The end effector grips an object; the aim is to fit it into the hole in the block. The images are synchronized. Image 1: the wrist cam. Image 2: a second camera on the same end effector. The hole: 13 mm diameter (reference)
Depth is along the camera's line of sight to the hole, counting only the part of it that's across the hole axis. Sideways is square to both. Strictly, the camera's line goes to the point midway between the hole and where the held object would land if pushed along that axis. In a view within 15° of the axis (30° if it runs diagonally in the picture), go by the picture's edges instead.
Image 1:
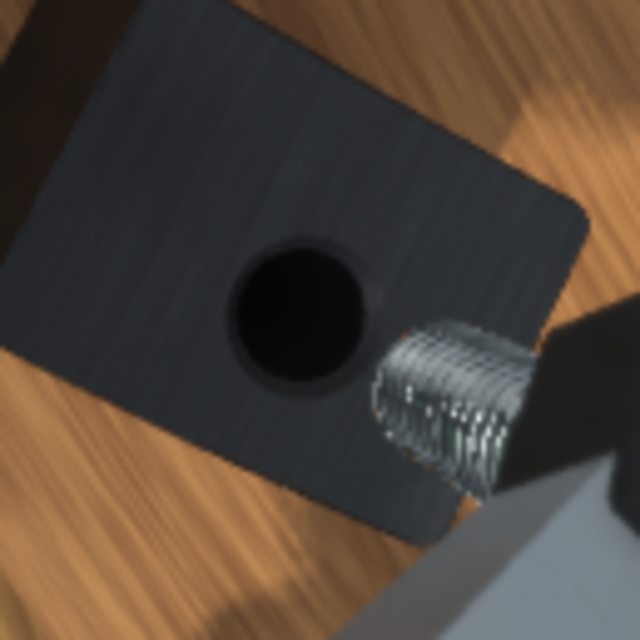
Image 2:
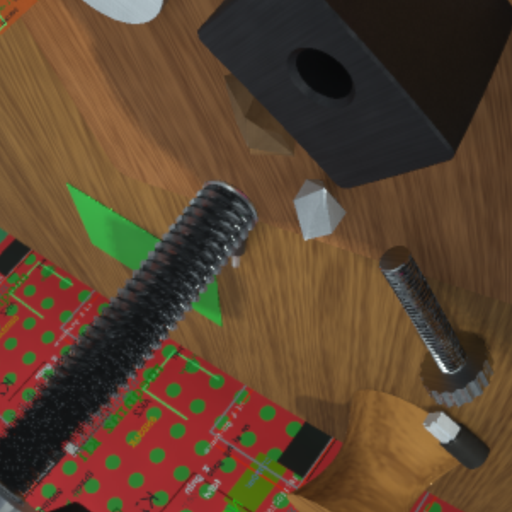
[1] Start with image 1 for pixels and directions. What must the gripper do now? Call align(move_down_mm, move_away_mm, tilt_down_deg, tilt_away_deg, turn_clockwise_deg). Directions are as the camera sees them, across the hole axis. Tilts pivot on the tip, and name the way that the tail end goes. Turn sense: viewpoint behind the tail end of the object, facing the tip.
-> align(0.1, 0.3, 0, 0, 0)
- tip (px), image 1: (439, 390)
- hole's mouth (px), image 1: (306, 318)
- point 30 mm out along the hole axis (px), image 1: (428, 385)
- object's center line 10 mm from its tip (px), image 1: (490, 418)
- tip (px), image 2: (232, 201)
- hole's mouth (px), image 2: (320, 78)
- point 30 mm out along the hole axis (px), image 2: (240, 188)
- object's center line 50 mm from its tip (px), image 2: (46, 426)
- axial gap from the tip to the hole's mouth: 33 mm
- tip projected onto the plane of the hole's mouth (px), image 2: (321, 80)
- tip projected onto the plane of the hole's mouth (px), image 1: (304, 315)
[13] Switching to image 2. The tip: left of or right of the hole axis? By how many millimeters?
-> 0 mm
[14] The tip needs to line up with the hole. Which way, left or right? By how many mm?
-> 0 mm
